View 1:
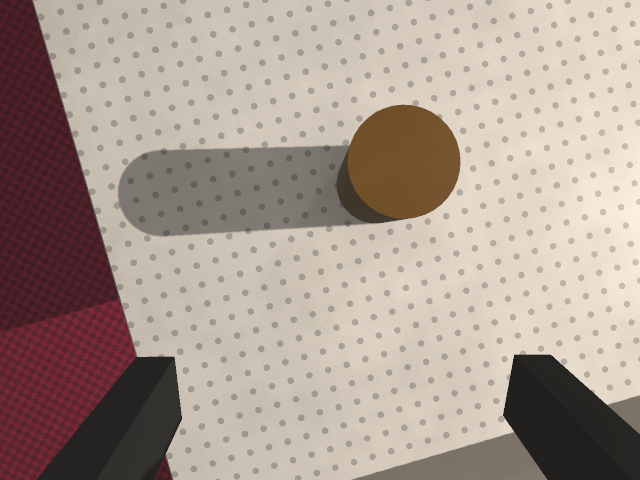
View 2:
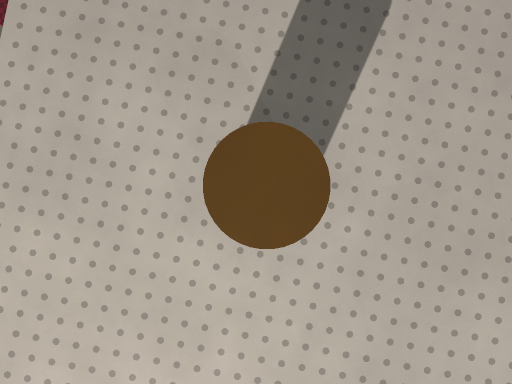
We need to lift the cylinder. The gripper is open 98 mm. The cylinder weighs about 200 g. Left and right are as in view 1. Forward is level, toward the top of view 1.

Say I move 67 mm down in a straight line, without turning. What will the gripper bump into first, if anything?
Nothing
